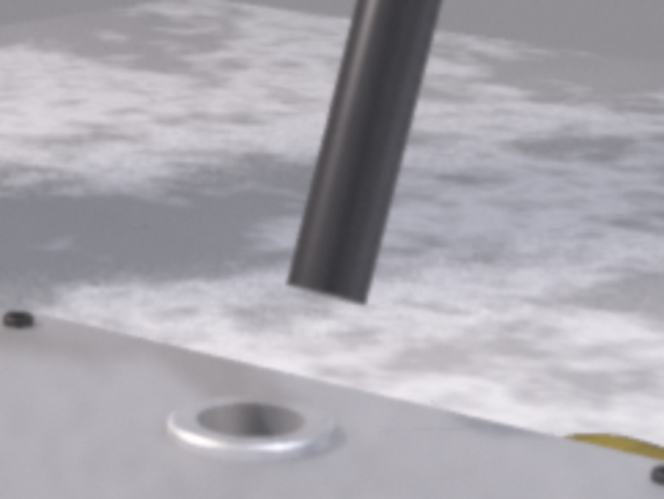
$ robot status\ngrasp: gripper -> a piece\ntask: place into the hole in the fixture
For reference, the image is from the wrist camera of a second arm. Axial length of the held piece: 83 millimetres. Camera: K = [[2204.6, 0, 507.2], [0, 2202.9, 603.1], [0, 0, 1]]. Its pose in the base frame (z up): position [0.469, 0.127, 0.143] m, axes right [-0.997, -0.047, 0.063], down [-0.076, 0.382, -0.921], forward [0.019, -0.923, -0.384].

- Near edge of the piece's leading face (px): (329, 294)
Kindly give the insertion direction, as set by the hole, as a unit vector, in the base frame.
[0.00, 0.00, -1.00]
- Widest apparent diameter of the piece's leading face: 83 px
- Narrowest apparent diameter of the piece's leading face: 4 px
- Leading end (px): (326, 295)
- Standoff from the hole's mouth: 13 mm
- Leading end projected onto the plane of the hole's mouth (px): (322, 403)
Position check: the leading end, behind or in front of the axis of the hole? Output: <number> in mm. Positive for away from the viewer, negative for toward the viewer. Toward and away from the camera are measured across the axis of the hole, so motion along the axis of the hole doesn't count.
7
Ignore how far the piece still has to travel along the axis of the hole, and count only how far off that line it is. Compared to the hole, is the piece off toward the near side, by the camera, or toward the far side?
Toward the far side, 7 mm.
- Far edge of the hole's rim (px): (252, 403)
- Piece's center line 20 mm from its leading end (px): (369, 119)
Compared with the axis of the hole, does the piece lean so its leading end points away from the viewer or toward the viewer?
Toward
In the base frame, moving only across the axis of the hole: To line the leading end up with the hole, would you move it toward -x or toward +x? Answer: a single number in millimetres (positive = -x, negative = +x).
-7
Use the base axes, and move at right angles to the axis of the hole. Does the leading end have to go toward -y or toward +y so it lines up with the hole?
+y
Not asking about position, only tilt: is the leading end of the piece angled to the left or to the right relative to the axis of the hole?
Left
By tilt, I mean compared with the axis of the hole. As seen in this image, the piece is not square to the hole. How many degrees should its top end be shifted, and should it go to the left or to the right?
12 degrees, to the left
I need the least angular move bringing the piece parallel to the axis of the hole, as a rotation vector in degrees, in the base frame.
[-18, 10, 0]
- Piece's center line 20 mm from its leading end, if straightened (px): (331, 115)
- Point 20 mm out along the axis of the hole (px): (254, 242)
